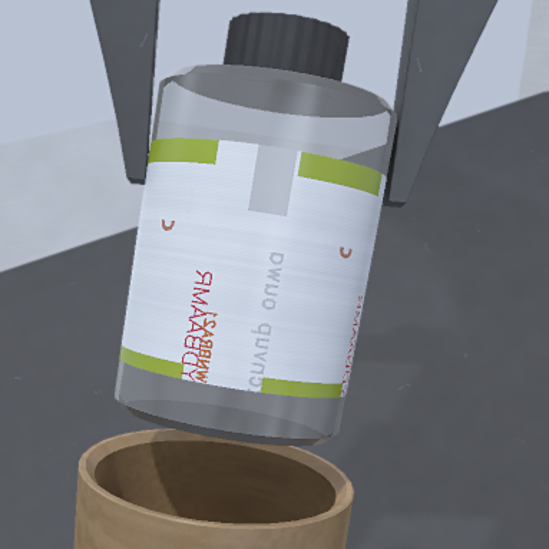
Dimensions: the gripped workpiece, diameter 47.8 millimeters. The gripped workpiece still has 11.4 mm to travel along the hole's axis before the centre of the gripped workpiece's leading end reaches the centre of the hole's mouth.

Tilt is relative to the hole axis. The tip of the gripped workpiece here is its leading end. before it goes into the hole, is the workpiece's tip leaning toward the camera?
yes

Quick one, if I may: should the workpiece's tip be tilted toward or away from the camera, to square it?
Away

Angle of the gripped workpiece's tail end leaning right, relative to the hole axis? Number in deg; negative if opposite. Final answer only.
+3

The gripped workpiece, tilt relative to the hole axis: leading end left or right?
left
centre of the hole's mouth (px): (216, 470)
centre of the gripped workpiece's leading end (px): (224, 421)
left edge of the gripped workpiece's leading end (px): (123, 404)
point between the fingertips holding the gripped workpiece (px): (264, 195)
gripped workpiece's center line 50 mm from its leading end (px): (264, 181)
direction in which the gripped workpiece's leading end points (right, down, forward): [-0.15, 0.97, 0.17]
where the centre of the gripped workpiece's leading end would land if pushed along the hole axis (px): (219, 471)
